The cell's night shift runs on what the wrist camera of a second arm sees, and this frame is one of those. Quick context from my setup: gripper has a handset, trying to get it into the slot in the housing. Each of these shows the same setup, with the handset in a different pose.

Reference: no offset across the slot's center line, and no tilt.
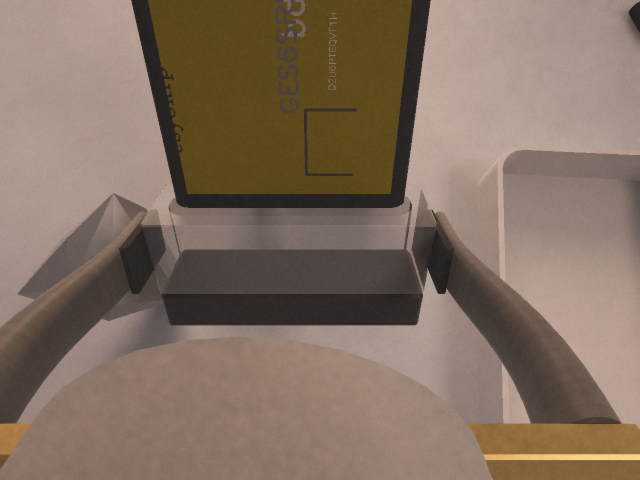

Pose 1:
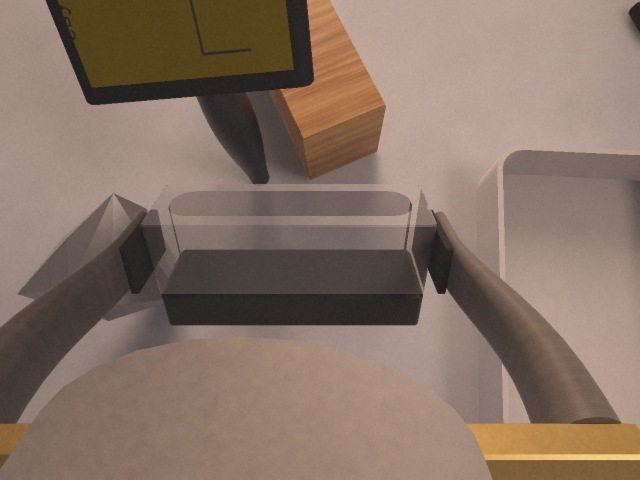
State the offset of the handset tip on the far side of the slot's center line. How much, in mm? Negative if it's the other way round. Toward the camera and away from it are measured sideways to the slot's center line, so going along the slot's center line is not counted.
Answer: 20
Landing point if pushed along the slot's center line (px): (214, 179)
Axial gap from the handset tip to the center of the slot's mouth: 28 mm

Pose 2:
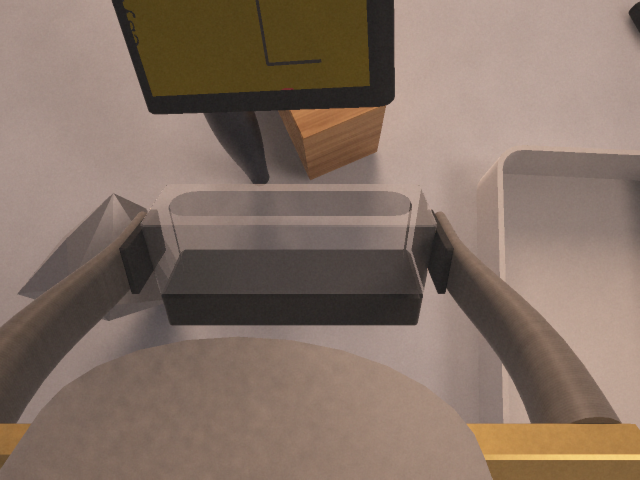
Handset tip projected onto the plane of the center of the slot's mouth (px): (271, 203)
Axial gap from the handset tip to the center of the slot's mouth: 29 mm

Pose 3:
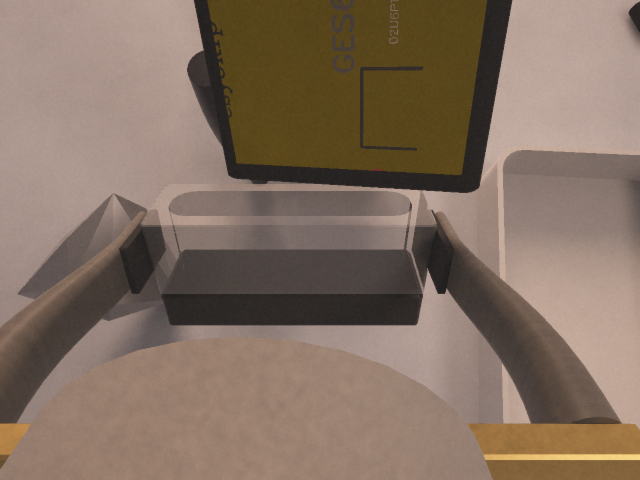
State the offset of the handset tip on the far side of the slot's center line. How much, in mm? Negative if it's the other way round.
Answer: -8
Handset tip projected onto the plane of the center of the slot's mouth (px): (344, 217)
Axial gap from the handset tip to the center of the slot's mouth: 12 mm

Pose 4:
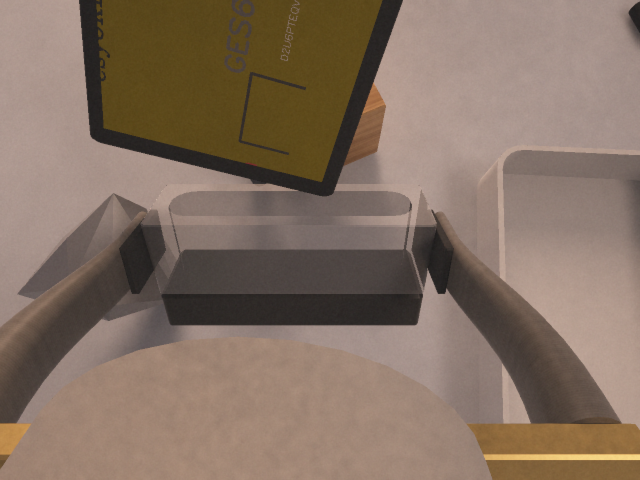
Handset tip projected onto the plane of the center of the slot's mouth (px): (225, 203)
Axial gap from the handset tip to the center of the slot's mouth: 13 mm

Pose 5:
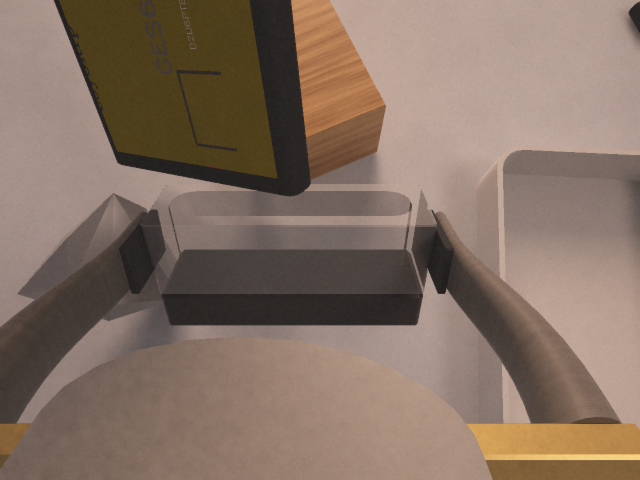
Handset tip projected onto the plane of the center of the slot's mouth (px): (210, 204)
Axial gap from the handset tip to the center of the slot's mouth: 10 mm

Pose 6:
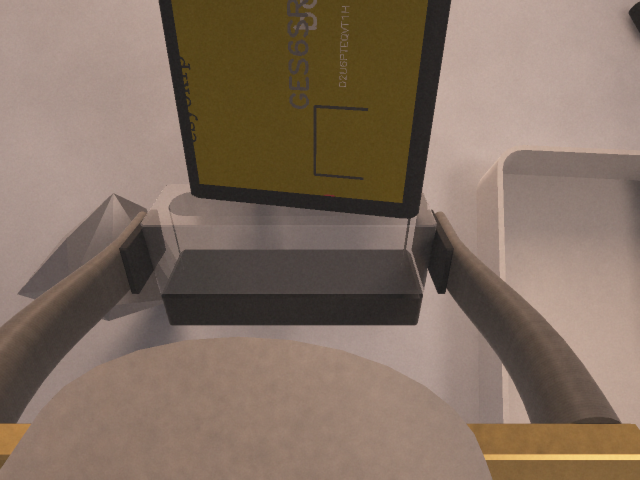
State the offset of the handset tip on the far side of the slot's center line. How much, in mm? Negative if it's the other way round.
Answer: -3
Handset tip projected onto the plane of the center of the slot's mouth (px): (301, 207)
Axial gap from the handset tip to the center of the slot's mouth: 2 mm

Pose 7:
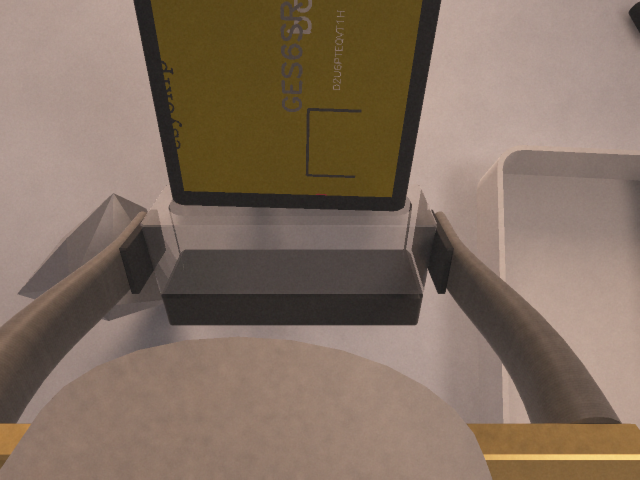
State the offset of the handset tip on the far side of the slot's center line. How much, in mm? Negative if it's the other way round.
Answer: -2
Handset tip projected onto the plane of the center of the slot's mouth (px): (289, 206)
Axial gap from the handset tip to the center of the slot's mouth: 2 mm
